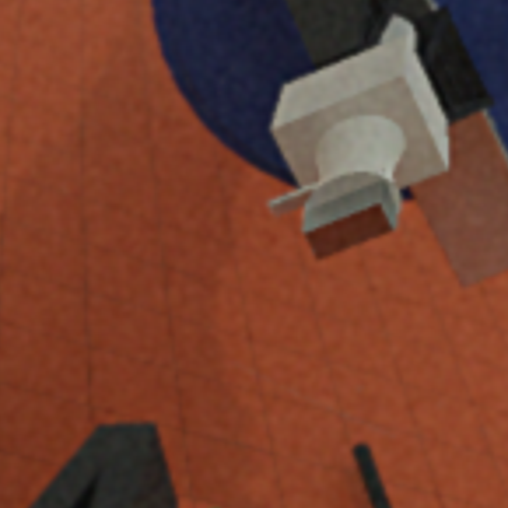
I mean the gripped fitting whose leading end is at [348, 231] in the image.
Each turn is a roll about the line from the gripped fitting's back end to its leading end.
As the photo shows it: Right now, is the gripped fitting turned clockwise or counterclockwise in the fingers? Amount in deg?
Clockwise, 2°
